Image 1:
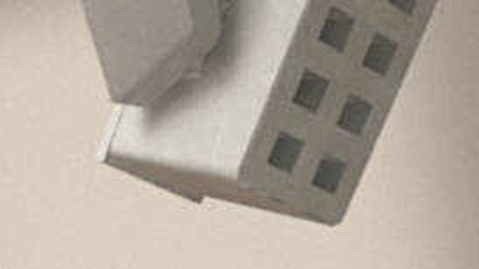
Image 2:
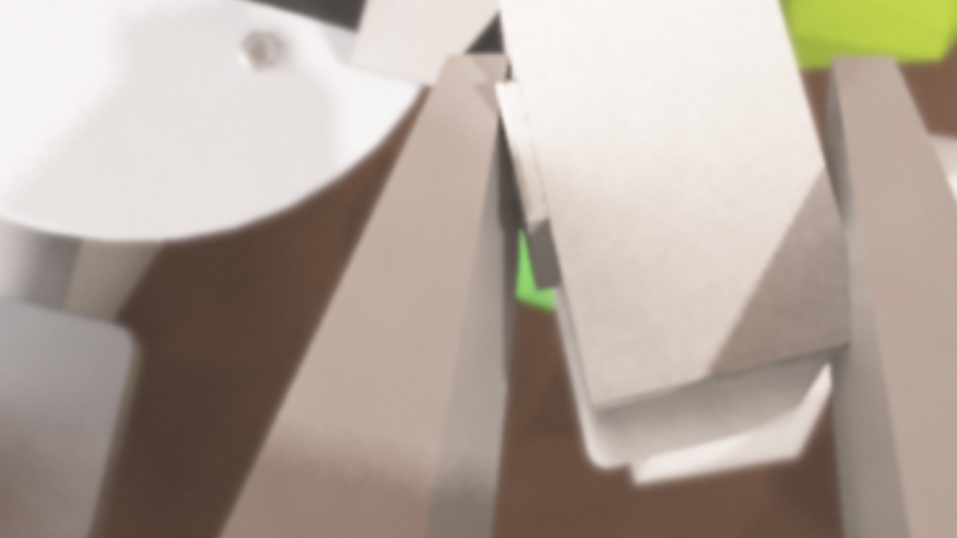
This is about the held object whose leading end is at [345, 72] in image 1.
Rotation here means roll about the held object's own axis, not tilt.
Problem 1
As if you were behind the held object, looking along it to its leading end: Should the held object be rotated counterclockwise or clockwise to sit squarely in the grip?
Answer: clockwise

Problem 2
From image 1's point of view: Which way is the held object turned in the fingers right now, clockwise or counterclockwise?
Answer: clockwise

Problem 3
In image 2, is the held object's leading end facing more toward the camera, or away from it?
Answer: away

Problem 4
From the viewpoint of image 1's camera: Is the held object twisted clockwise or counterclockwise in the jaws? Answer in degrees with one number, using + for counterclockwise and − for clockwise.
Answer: -14.0

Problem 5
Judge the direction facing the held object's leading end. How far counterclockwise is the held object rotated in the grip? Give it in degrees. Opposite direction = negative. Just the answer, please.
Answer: -14.0
